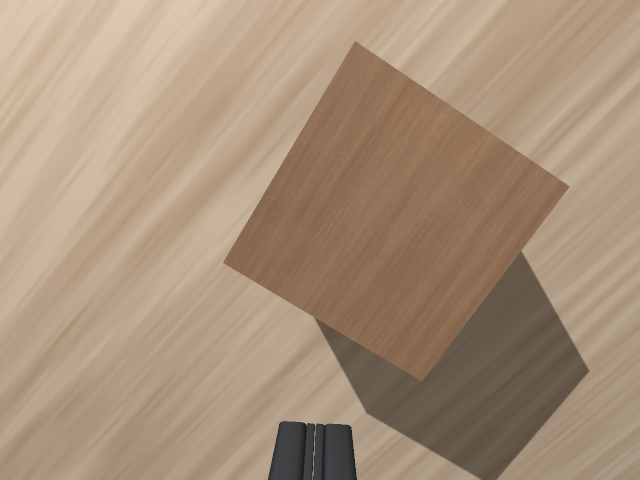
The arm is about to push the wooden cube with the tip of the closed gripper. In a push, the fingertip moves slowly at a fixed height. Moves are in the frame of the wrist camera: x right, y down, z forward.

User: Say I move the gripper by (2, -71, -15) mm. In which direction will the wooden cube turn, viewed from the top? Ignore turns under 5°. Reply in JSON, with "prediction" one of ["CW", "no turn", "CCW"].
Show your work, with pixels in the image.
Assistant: The push goes from (315, 432) to (321, 176).
In the image, it goes mostly up.
The center of mass is at (376, 209). Projected to the push's height, it's at (388, 222).
The push's line passes left of the center of mass.
Pushing up, left of the center of mass, turns it clockwise.
Answer: {"prediction": "CW"}
